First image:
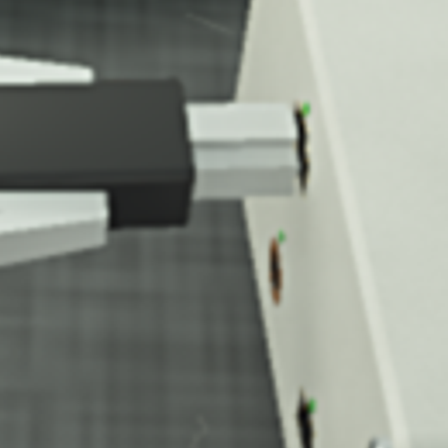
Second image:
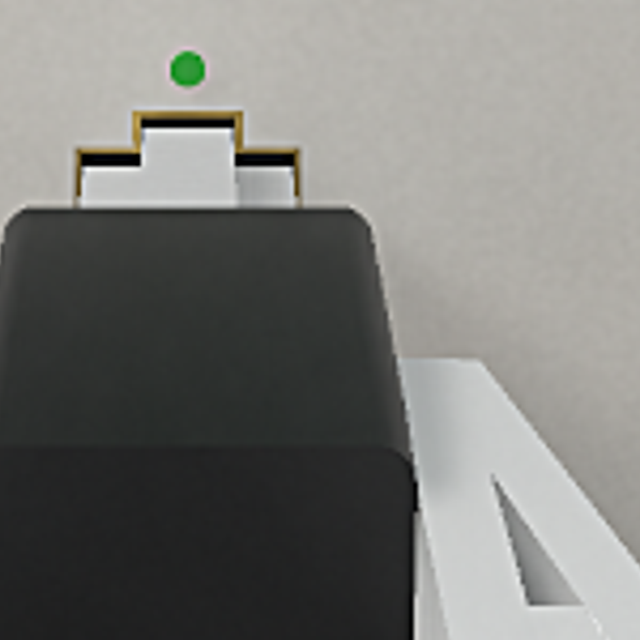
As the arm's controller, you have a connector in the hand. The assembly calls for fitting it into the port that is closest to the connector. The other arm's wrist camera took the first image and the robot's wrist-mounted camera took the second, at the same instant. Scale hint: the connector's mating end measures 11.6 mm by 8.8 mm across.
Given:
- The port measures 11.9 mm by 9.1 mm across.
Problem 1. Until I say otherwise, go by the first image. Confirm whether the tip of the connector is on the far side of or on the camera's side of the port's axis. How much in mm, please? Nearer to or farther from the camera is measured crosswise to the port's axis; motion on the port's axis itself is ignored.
0.0 mm
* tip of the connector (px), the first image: (290, 148)
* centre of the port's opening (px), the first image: (300, 148)
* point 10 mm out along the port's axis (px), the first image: (230, 150)
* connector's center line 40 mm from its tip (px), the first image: (7, 157)
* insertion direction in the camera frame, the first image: [0.99, -0.02, 0.15]
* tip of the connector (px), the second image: (187, 220)
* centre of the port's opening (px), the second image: (187, 212)
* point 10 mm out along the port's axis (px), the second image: (187, 275)
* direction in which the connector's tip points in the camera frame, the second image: [0.00, -0.27, 0.96]
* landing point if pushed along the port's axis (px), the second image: (187, 212)
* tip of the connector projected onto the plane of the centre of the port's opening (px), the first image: (300, 148)
